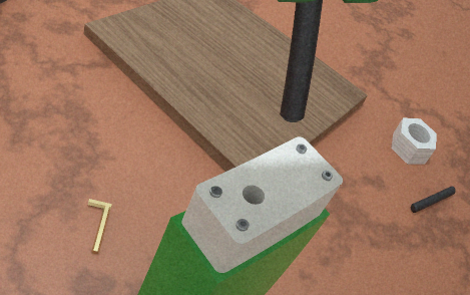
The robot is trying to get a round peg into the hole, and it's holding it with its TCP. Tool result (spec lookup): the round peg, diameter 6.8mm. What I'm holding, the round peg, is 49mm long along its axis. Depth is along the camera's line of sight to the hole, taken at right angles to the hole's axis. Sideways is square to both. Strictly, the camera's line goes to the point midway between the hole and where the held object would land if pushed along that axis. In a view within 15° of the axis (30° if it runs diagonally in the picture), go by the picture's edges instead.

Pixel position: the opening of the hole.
x=253, y=194

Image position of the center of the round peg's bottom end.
x=291, y=118

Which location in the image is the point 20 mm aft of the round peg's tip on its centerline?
x=303, y=46

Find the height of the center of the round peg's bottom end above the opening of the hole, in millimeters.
38.9

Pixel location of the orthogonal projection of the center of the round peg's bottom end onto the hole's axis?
x=297, y=109

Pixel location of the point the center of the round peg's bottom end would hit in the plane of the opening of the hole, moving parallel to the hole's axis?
x=246, y=204

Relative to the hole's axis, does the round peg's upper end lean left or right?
Left

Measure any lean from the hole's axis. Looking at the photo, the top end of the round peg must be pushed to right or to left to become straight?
right

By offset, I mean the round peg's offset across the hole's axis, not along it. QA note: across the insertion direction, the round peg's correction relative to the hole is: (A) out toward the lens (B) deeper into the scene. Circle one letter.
B

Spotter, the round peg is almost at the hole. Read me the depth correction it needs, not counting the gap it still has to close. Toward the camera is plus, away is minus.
-4.9 mm

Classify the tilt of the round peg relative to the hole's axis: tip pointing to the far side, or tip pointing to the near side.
Near side

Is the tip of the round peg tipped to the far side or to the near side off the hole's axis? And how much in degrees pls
13° to the near side
